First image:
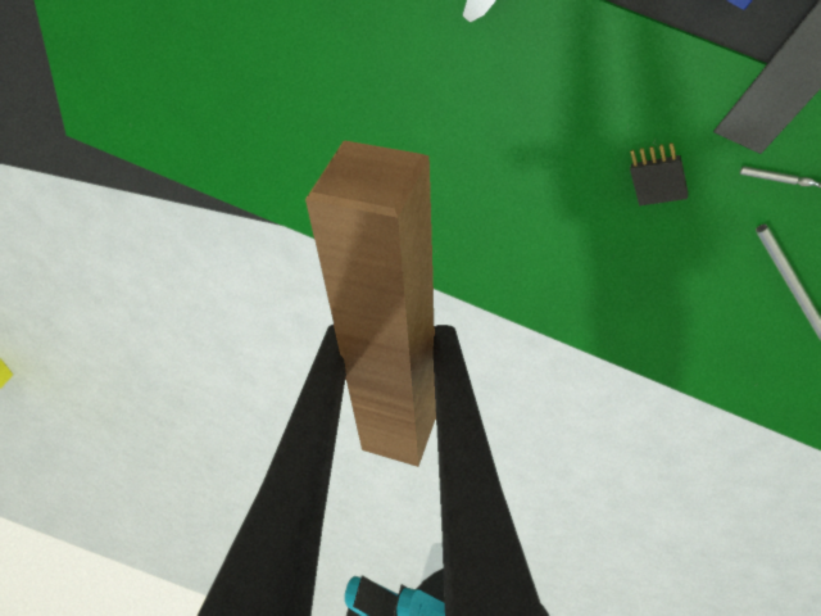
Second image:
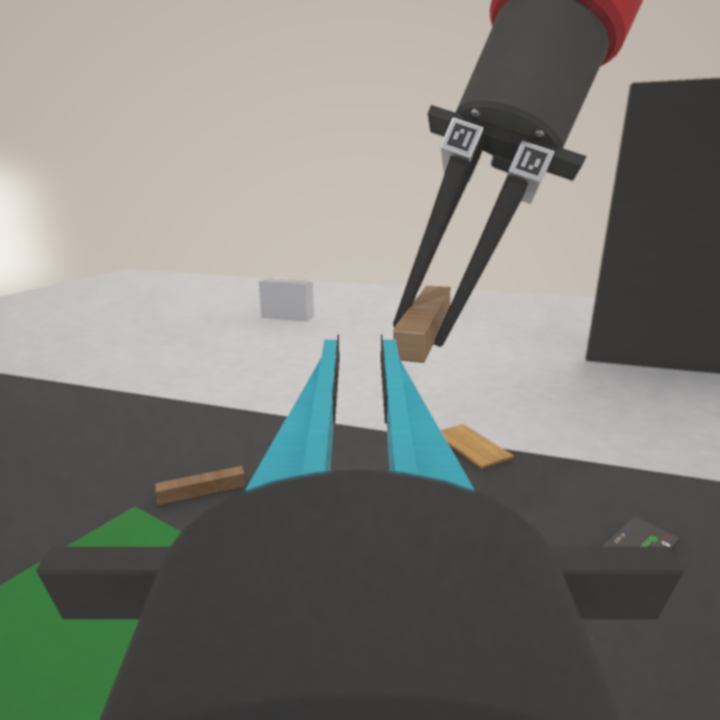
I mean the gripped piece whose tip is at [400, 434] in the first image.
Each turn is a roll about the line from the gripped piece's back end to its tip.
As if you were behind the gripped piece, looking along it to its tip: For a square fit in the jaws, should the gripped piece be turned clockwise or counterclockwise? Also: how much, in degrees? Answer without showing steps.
Counterclockwise, 18.5°

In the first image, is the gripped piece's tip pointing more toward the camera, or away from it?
Away

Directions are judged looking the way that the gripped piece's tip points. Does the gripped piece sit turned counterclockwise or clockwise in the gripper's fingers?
Clockwise

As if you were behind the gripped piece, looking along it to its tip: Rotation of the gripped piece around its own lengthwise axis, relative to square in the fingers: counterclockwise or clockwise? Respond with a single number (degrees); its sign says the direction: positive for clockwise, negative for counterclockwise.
18.5
